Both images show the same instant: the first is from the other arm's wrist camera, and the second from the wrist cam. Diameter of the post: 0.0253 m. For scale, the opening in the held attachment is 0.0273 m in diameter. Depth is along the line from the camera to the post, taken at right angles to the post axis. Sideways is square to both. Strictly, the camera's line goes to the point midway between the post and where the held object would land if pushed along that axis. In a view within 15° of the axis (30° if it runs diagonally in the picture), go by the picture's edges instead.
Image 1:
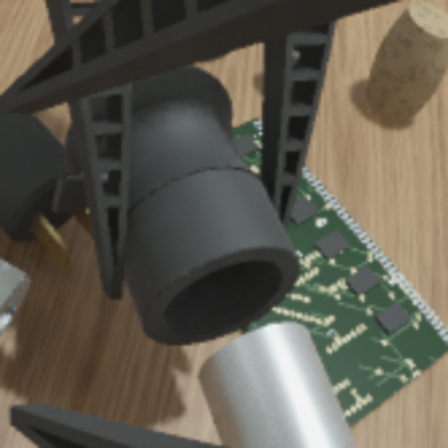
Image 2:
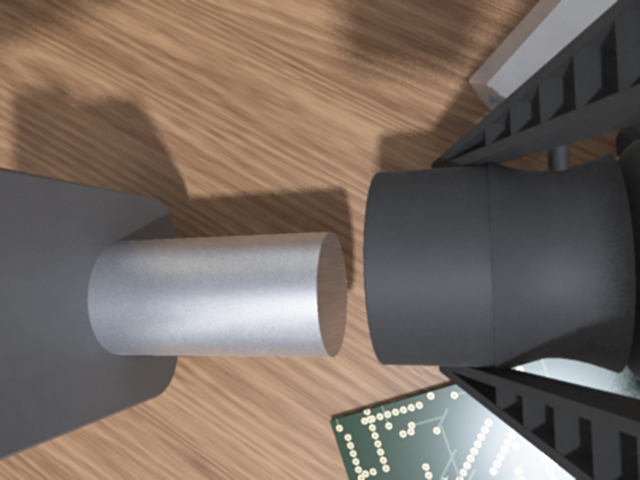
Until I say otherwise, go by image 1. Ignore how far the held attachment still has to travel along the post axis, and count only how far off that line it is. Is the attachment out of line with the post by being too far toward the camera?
Yes
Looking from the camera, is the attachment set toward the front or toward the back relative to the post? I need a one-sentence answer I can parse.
It is set toward the front.
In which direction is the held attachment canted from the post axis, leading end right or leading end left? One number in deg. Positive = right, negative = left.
0
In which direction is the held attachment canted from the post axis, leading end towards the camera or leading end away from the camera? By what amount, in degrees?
0°
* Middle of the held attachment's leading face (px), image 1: (223, 300)
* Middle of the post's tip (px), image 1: (253, 356)
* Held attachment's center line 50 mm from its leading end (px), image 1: (144, 124)
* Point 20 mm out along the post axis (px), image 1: (220, 277)
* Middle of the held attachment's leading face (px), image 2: (382, 267)
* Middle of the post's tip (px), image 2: (333, 293)
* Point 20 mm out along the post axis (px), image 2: (433, 292)
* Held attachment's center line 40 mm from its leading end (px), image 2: (613, 262)
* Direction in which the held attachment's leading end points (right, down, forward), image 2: [-0.96, 0.04, 0.27]
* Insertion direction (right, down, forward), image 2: [-0.96, 0.04, 0.27]
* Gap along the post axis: 11.1 mm
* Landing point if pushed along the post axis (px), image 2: (325, 269)
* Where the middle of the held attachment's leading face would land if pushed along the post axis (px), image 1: (242, 346)
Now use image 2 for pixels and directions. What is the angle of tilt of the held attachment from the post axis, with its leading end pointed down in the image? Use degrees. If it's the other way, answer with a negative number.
0
